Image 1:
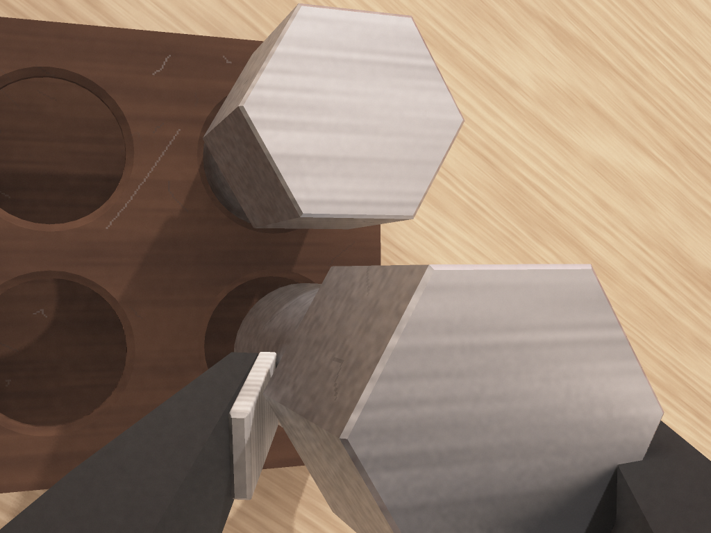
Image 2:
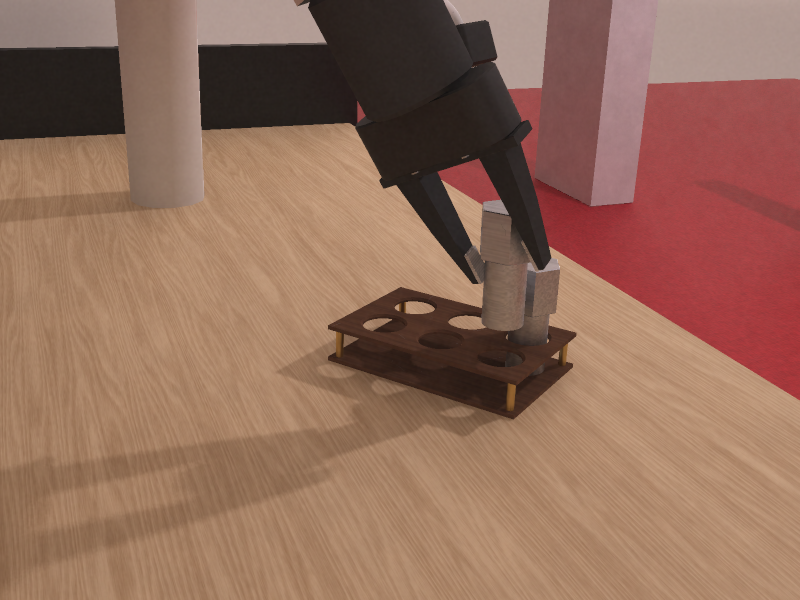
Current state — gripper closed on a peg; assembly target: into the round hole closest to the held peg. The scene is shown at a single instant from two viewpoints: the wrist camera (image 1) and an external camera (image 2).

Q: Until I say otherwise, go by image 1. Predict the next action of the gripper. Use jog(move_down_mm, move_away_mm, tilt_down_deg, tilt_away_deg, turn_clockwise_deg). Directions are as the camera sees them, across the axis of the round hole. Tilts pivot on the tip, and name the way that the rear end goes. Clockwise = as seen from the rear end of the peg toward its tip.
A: jog(-0.1, 0.3, 0, 0, 0)
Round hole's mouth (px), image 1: (273, 344)
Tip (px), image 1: (303, 354)
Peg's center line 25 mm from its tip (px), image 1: (352, 370)
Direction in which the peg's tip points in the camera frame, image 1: [-0.34, 0.01, 0.94]
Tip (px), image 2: (502, 322)
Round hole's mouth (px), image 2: (500, 356)
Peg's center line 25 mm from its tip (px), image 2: (505, 283)
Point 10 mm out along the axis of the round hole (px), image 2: (501, 340)
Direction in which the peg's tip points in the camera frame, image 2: [-0.02, 0.93, 0.37]
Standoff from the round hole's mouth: 22 mm
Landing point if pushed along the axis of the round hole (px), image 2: (499, 356)
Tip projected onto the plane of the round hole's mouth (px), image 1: (272, 344)
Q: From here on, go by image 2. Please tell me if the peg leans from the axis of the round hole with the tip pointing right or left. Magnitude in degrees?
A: 0.5 degrees right
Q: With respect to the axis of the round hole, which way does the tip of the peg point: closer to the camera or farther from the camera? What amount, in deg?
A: 0.1 degrees farther
